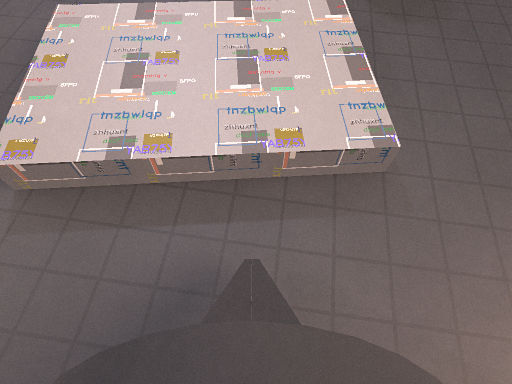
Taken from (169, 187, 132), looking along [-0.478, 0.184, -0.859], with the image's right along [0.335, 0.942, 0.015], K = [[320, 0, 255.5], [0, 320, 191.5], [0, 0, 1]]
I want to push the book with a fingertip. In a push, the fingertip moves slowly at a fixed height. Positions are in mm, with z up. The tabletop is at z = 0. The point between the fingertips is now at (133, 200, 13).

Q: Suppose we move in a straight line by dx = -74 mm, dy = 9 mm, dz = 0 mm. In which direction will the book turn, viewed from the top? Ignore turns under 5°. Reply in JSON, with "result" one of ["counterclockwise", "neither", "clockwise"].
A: {"result": "neither"}

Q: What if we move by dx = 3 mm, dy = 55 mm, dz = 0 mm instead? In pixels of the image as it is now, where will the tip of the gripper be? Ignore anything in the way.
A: (381, 228)

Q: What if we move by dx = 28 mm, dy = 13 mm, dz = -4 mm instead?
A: (311, 328)

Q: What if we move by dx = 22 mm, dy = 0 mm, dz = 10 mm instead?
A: (274, 317)

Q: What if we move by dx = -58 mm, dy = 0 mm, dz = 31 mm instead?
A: (202, 99)
